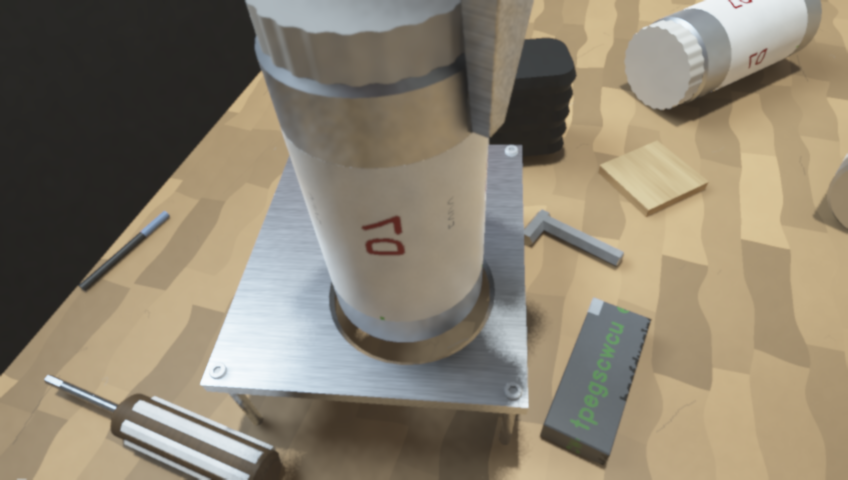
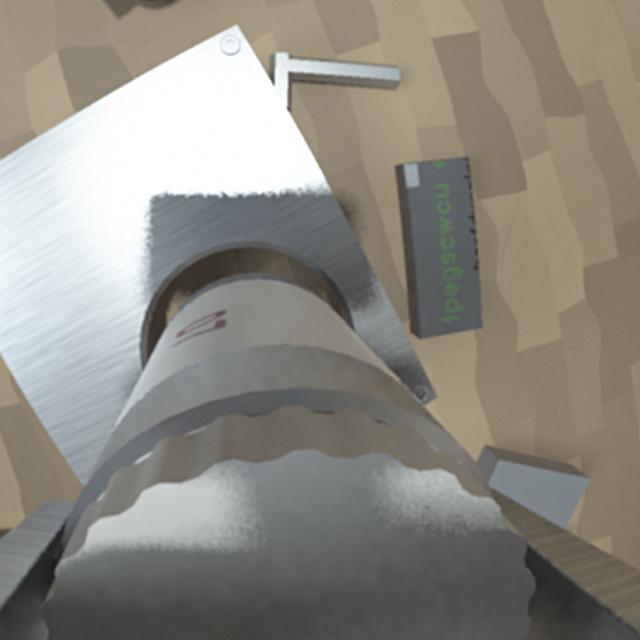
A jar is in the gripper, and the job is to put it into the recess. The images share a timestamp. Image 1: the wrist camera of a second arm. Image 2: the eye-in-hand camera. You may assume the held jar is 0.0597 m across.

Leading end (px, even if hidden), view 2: (254, 366)
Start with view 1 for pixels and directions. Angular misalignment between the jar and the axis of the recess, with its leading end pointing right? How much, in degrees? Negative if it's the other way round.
0
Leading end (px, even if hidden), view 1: (409, 279)
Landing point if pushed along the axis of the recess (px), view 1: (411, 294)
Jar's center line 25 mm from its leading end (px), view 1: (403, 241)
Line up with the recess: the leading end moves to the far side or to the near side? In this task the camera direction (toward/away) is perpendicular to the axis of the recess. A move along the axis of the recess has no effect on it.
Far side
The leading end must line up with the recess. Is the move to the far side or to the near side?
Far side
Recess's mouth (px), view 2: (248, 350)
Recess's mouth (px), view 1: (411, 288)
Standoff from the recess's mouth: 10.9 mm
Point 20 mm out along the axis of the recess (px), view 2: (250, 366)
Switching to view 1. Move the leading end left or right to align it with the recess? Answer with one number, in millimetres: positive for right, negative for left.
0.5
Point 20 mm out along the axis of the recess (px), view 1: (407, 260)
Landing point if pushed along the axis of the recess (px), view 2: (253, 357)
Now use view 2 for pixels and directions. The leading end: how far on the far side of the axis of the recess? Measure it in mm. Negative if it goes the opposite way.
2.8
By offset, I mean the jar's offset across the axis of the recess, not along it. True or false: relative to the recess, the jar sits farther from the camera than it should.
True
